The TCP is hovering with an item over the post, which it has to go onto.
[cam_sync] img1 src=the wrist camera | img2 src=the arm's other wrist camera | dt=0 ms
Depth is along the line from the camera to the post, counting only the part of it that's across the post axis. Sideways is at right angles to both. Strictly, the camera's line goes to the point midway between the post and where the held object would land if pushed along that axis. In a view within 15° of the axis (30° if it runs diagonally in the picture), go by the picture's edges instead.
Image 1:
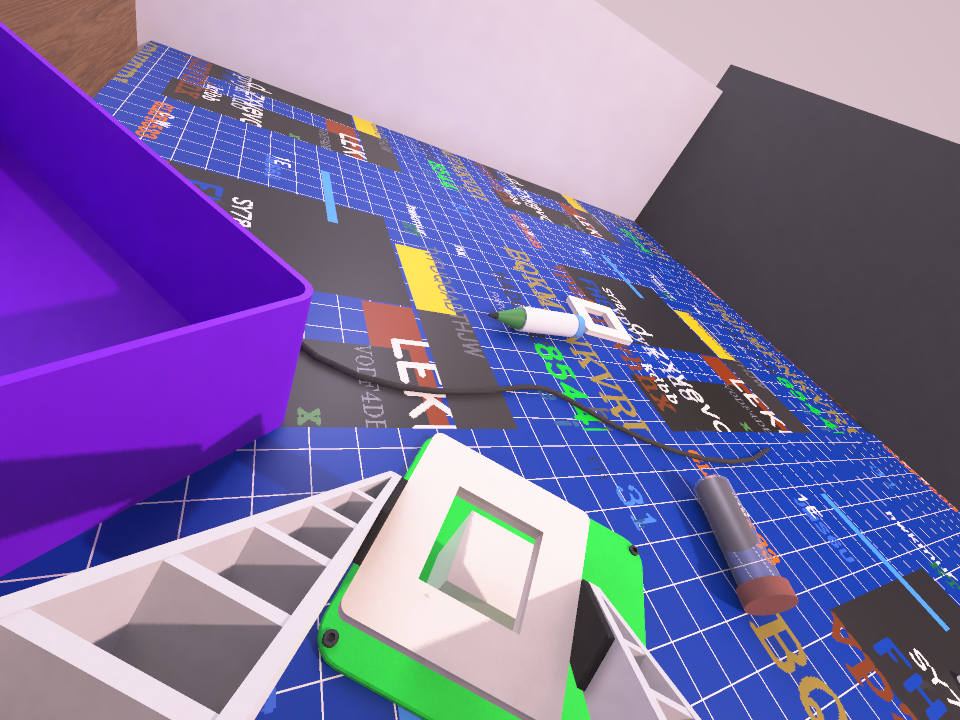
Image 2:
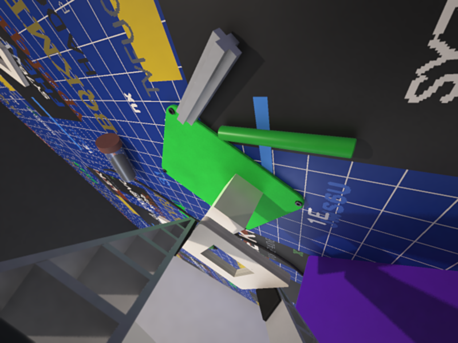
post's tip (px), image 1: (495, 562)
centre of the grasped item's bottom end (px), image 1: (479, 560)
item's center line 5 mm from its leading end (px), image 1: (486, 553)
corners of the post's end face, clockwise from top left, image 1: (472, 510), (537, 547), (523, 623), (446, 580)
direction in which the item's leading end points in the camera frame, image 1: [-0.36, 0.66, 0.66]
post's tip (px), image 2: (223, 222)
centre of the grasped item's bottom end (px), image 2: (228, 254)
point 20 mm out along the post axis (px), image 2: (208, 246)
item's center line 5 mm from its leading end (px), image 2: (225, 262)
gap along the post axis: 20.1 mm
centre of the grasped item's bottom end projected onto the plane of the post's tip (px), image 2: (243, 226)
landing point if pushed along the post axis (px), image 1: (451, 591)
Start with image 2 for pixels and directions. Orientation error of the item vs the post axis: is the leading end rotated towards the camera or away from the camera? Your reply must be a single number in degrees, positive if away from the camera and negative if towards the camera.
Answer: 6
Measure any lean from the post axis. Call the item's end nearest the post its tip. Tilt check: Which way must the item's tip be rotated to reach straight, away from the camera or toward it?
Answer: The tip must be rotated 6° toward the camera.
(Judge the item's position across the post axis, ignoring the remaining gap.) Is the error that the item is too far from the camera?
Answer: No
